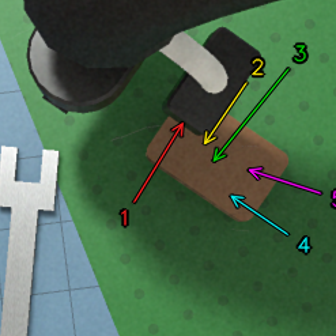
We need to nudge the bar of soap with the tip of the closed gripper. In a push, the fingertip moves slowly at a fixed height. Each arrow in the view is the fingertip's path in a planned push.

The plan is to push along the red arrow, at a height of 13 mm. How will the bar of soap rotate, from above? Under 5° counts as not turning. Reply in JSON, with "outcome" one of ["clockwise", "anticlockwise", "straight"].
{"outcome": "clockwise"}

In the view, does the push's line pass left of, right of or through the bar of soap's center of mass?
Left of it

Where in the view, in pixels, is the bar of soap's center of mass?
[216, 157]

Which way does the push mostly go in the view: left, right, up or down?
up

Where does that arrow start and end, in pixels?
From [134, 202] to [182, 123]
